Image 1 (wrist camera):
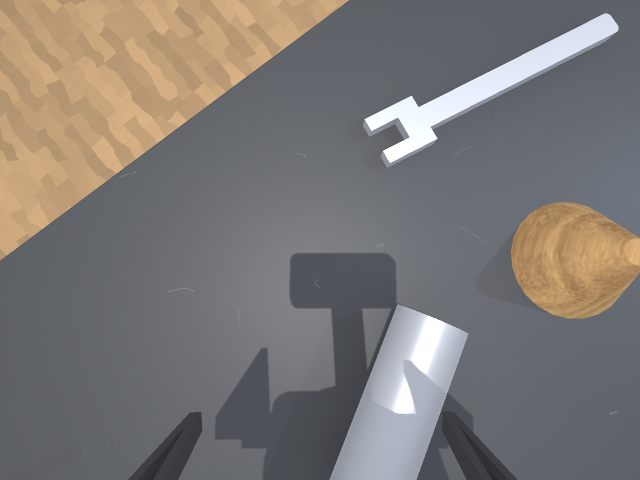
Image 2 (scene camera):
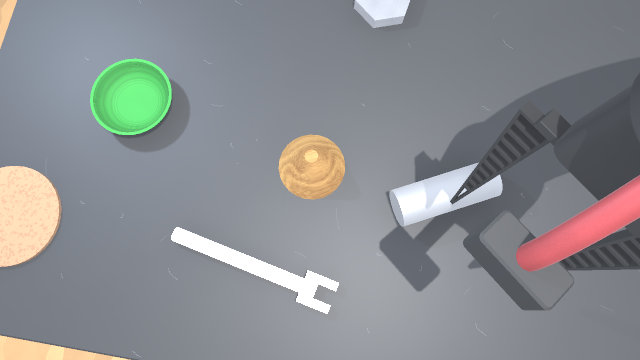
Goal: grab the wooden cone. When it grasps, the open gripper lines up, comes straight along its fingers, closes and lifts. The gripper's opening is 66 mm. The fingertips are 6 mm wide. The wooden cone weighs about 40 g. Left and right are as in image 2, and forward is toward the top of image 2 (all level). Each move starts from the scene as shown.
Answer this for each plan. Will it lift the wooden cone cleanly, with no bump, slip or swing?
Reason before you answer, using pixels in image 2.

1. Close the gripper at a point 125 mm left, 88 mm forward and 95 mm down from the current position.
Open fingertips: (302, 132) and (343, 179)
Their height above the table: 8 mm
Way in: clear.
The fingers overlap it by 19 mm from their tips.
They meet a corner or a slope.
That's too steep for friction to hold.
Answer: No

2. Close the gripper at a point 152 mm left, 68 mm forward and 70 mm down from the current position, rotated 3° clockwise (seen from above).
Open fingertips: (275, 143) and (316, 196)
Their height above the table: 32 mm
Way in: clear.
Between the pads: nothing. They close 2 mm to the side of it.
Answer: No
